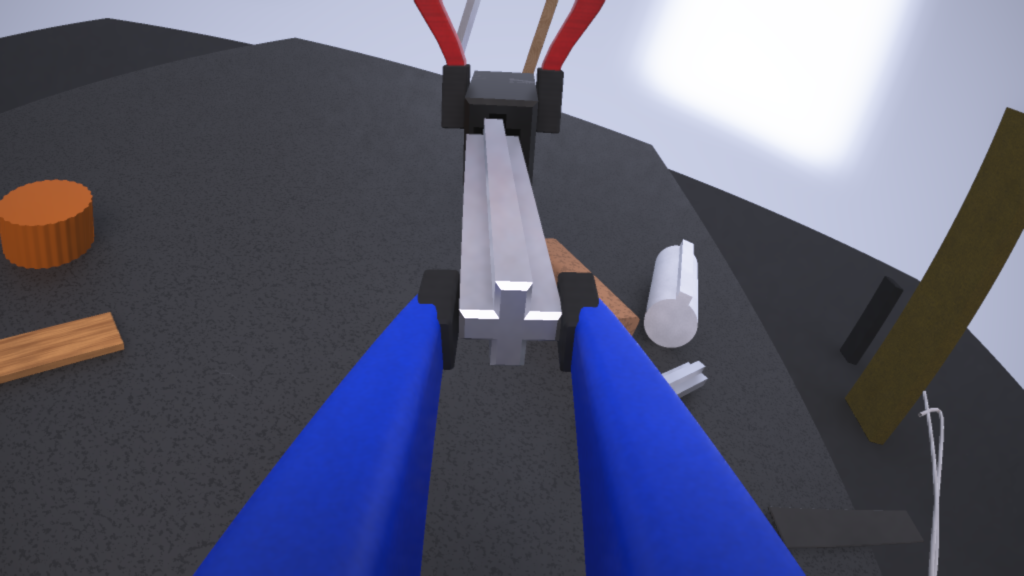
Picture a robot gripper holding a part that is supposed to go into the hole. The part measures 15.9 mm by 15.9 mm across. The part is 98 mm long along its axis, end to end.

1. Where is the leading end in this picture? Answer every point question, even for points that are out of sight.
(491, 142)
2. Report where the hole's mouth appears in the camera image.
(496, 136)
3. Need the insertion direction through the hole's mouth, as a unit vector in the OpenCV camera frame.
[0.01, -0.55, 0.84]
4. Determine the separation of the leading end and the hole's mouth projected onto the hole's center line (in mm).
21 mm
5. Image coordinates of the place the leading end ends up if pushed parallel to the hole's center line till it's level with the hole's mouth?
(494, 124)
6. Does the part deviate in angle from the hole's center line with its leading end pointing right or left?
Left
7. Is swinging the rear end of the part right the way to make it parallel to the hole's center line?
No
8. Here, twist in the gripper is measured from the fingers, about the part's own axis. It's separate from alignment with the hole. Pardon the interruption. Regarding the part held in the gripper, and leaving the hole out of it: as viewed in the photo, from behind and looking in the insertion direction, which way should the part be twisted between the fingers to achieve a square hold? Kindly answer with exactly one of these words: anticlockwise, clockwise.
anticlockwise
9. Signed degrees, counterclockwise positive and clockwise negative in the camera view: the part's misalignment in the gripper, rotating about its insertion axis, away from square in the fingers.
-3°
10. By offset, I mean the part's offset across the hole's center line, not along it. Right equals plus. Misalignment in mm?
-1 mm
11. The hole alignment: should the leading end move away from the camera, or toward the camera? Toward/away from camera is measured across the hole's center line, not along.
Away
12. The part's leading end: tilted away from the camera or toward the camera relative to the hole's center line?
Away
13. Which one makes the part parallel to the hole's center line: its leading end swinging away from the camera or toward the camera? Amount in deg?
Toward, 2°
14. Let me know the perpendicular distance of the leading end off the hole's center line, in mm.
5 mm
